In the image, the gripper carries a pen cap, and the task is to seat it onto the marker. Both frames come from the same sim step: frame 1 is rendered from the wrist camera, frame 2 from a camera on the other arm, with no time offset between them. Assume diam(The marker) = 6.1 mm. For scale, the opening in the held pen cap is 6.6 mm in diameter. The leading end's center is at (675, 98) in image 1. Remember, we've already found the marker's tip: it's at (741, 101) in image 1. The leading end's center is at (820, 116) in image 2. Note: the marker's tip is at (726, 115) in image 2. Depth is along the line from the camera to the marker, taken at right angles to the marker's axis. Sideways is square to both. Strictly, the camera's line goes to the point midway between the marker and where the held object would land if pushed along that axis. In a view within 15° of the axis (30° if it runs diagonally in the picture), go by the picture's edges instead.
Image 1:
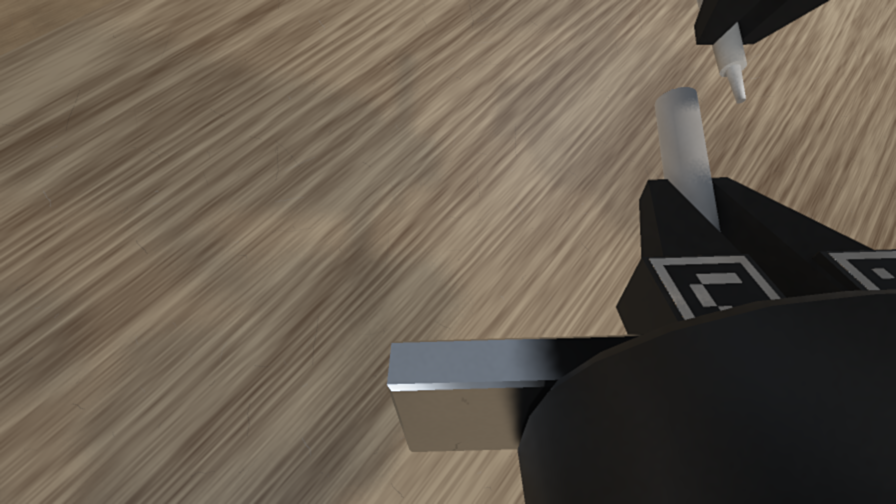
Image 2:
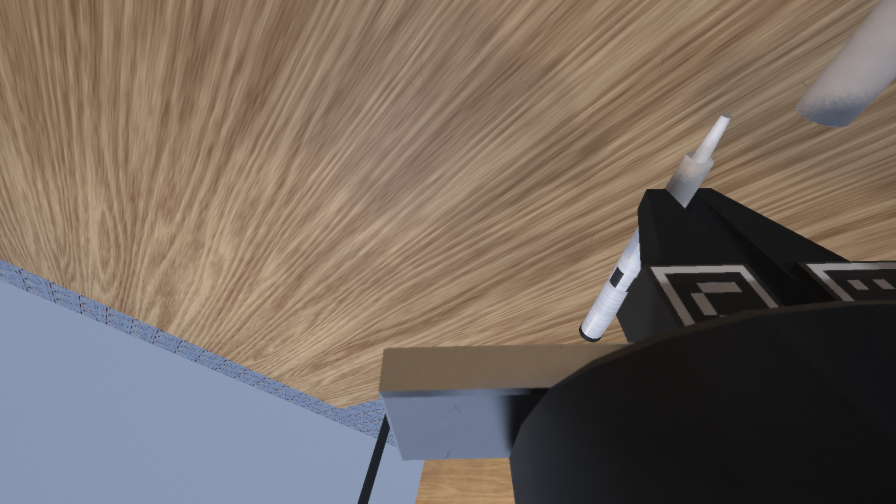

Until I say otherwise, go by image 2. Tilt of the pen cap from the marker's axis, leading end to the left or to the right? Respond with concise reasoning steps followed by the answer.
Leading end at (820, 116)
10 mm back along its center line: (872, 58)
If it were straight, that would be at (869, 58)
The difference has a component of 2.2 px to the right
At about 7.95 px/mm, that's 2.2 / 7.95 = 0.3 mm
Its tail end leans asin(0.3 / 10) = 2° that way, so its leading end points to the left
So: Left
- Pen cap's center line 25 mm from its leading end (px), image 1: (689, 193)
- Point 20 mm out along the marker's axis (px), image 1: (759, 175)
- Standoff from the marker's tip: 0.3 mm
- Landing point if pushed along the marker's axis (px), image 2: (819, 117)
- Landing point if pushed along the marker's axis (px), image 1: (674, 97)
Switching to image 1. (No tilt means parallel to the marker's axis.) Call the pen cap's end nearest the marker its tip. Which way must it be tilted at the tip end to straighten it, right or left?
left
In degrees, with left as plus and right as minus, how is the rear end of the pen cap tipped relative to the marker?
+2°
